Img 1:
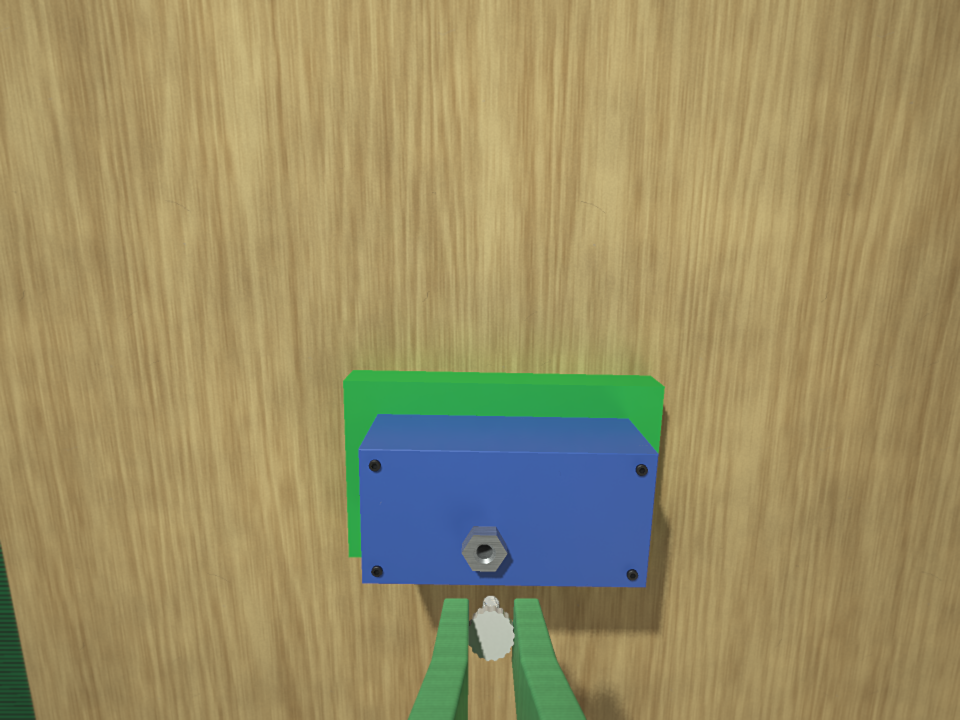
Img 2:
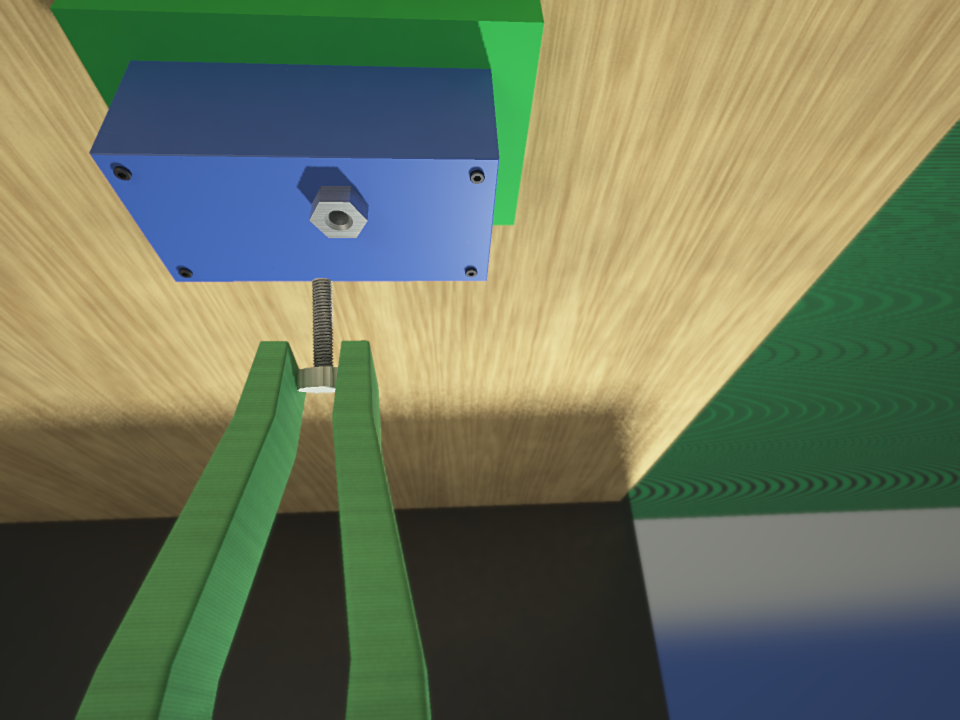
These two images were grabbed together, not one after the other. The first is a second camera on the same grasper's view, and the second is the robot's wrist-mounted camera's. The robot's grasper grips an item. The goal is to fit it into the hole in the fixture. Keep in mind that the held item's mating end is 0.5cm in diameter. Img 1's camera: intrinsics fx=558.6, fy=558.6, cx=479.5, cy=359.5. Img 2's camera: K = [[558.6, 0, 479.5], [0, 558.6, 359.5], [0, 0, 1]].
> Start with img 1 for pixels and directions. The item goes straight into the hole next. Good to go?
No. Swing the item's back end 20° away from the camera, pivoting on its tip. Shift the item 1.5 mm left and 2.9 mm toward the camera. Then slide it straight in.
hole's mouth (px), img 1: [484, 553]
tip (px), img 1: [491, 604]
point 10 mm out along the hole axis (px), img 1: [485, 570]
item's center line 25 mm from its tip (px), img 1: [490, 633]
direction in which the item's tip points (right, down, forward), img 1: [0.02, 0.14, 0.99]
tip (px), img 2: [322, 280]
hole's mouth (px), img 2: [338, 220]
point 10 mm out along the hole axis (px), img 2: [335, 248]
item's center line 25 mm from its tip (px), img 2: [323, 381]
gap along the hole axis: 22.8 mm
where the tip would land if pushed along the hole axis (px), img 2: [330, 213]
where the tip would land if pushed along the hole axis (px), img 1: [489, 561]
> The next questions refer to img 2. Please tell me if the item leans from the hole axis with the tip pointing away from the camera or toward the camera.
toward
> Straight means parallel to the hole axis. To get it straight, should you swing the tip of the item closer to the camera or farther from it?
farther
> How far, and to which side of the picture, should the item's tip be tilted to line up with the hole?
7° to the right
